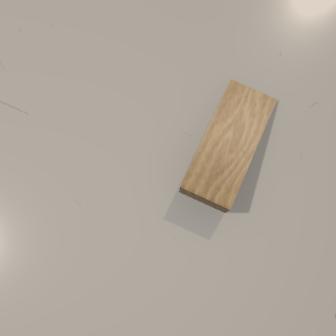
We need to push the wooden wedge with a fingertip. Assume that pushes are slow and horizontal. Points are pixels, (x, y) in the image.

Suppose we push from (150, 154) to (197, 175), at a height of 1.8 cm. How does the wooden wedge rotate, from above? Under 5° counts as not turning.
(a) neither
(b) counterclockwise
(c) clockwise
b
